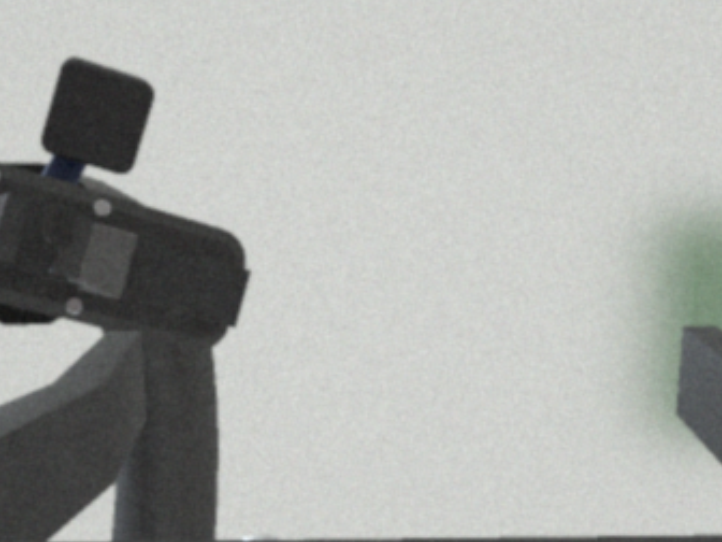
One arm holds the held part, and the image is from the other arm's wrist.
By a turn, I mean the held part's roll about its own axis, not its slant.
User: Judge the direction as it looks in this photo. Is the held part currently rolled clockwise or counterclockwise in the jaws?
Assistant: counterclockwise
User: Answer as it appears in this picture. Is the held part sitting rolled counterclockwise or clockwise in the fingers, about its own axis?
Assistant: counterclockwise
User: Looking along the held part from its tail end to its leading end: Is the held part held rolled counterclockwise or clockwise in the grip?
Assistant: clockwise
